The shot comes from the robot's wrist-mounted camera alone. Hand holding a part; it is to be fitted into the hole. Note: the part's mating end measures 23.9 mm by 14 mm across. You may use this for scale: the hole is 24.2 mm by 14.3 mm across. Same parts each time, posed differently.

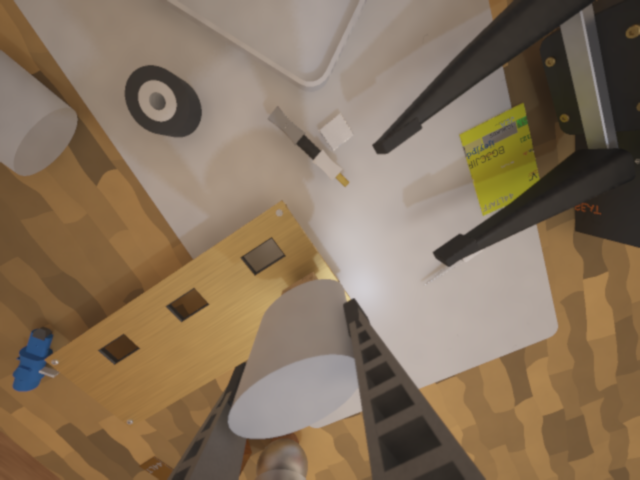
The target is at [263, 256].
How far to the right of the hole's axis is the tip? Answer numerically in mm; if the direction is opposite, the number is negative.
+31.2

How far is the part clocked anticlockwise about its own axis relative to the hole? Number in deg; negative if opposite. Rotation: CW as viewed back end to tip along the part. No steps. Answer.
0

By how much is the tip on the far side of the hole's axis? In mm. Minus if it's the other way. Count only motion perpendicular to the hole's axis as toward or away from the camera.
+9.7

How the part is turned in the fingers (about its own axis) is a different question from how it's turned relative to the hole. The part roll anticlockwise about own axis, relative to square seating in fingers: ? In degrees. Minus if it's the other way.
0

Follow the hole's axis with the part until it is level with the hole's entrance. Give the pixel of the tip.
[304, 281]

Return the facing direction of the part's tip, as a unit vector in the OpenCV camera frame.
[-0.04, -0.30, 0.95]

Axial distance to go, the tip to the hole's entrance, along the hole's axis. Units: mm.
10.8 mm

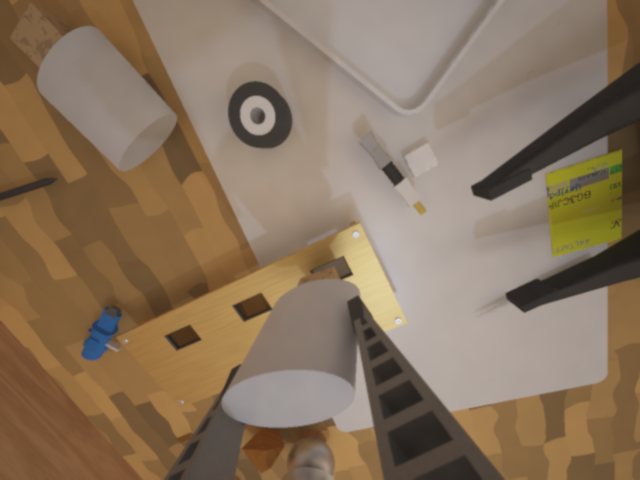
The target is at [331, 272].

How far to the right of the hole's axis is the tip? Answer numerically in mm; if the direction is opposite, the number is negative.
-5.9

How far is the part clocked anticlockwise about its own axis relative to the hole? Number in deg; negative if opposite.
-1

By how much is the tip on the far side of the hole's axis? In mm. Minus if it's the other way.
0.0

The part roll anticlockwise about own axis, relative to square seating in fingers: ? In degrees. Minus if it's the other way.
-7

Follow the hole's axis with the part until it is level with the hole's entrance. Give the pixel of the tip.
[323, 272]

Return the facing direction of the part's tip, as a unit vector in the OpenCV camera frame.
[0.16, -0.39, 0.91]

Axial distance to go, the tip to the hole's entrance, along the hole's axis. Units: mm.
12.2 mm

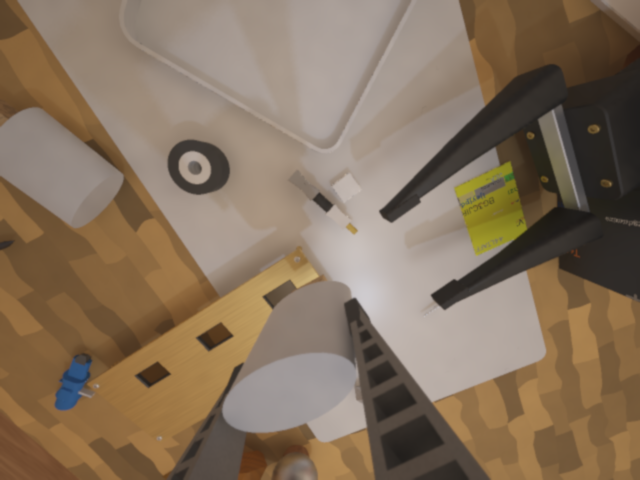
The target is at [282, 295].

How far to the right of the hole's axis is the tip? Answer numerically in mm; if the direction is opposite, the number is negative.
+21.3

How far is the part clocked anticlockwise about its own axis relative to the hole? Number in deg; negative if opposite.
-1

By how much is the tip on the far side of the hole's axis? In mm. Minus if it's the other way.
-20.3

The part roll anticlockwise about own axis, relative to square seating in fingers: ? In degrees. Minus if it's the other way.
-1

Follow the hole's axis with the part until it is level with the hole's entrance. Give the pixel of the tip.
[313, 275]

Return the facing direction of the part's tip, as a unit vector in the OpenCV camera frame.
[0.07, -0.27, 0.96]

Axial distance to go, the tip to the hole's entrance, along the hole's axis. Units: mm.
24.0 mm

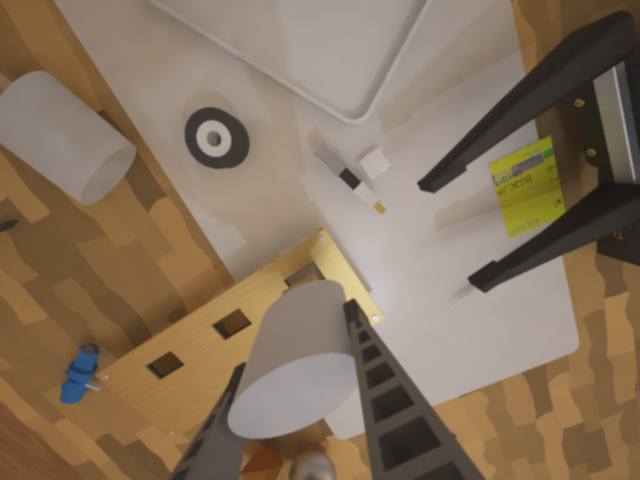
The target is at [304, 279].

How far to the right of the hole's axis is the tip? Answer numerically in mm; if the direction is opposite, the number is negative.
0.0

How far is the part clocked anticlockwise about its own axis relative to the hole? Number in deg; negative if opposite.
0

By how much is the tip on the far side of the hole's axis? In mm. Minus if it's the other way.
0.0

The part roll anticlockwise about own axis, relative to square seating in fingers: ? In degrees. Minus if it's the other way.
0

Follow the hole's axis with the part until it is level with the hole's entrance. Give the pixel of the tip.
[304, 279]

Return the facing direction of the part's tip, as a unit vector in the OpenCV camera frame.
[-0.04, -0.29, 0.96]

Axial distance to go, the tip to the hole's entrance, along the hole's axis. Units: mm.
14.6 mm

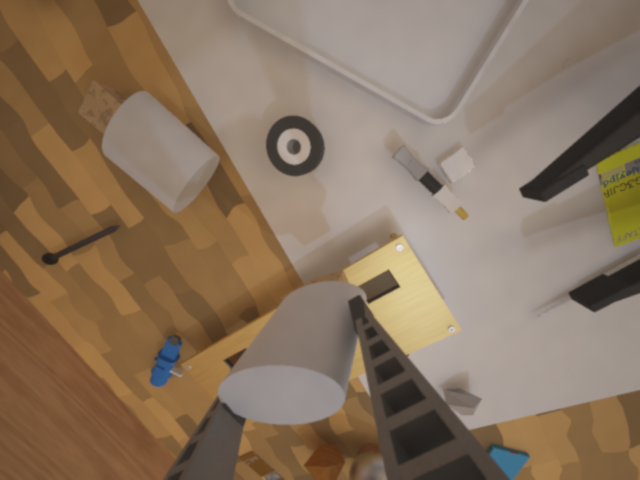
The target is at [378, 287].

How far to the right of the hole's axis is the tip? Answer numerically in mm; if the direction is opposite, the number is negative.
-31.1

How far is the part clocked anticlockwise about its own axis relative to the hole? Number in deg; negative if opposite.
-10

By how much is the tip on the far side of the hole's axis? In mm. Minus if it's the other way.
-11.1

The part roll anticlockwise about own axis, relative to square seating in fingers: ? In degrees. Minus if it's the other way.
-9

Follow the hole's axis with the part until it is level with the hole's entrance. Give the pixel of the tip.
[332, 273]

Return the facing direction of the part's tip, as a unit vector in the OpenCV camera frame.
[0.27, -0.35, 0.90]

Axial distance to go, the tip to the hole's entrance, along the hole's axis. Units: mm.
14.4 mm

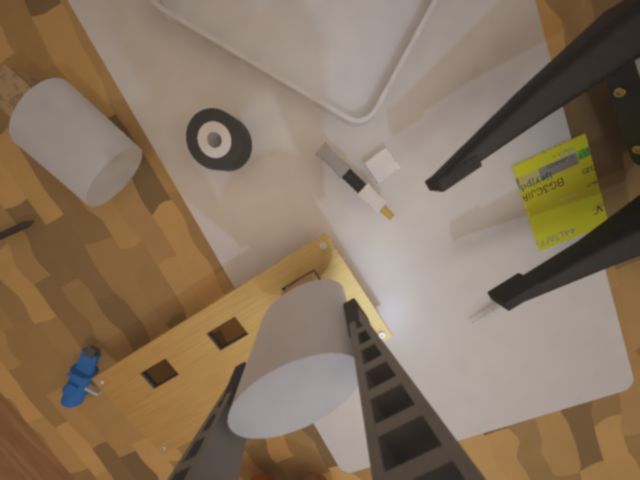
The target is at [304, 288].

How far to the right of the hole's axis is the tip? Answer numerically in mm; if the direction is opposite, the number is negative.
0.0

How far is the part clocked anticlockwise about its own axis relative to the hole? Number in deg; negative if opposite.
0

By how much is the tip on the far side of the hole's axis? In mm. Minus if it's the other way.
0.0

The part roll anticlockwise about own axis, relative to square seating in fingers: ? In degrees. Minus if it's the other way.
0

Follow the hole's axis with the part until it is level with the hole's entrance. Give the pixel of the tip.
[304, 288]

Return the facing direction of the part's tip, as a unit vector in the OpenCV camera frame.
[-0.04, -0.29, 0.96]

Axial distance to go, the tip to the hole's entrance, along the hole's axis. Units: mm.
1.3 mm

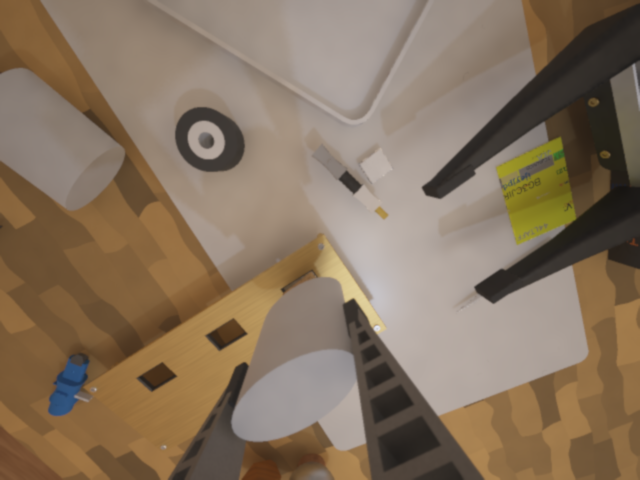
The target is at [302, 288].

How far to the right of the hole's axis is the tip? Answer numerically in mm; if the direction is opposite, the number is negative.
+0.8

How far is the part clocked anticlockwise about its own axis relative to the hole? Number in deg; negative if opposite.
+6

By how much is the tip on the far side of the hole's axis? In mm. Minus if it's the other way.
-1.9

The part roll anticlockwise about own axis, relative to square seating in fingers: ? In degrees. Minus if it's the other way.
+6

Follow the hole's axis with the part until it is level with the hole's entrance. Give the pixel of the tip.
[304, 286]

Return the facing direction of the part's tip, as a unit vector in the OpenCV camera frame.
[-0.04, -0.29, 0.96]

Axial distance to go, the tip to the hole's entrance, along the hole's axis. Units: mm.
5.1 mm

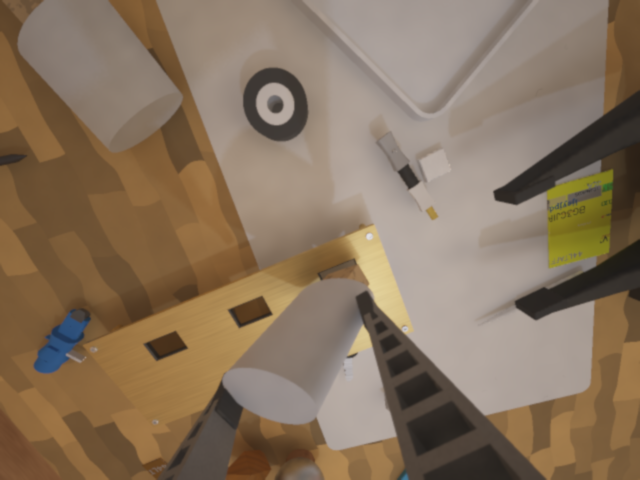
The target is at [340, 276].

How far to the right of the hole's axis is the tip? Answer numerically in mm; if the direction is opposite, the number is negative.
+4.7

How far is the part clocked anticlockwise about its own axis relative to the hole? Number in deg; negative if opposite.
+10

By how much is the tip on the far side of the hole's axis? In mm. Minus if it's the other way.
-1.6

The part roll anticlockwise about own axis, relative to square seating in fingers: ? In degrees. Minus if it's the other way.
-2

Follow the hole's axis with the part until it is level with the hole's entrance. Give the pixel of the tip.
[346, 272]

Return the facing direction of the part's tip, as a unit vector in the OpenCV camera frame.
[0.46, -0.43, 0.78]

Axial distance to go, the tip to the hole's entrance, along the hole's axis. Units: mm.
8.6 mm
